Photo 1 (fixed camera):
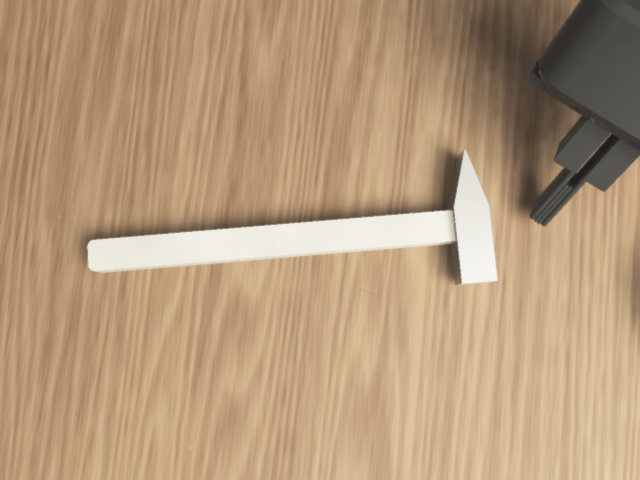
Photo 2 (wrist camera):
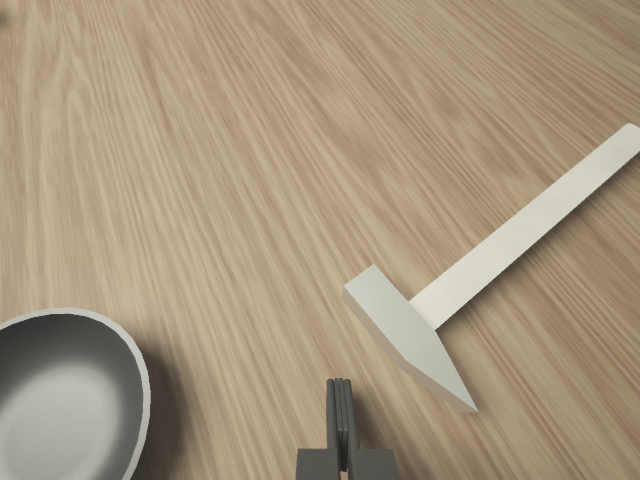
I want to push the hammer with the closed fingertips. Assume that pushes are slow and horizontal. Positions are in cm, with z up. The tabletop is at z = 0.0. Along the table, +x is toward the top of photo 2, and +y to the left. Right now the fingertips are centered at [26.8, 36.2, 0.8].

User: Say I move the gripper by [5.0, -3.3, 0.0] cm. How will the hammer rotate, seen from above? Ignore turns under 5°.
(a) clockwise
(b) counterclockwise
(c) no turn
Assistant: a

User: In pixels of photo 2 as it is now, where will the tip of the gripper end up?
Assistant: [394, 295]

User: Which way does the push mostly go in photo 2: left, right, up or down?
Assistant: up

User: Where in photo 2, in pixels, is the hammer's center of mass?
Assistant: [422, 308]

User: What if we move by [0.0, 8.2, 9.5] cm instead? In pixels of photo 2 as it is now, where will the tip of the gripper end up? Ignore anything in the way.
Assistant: [6, 373]
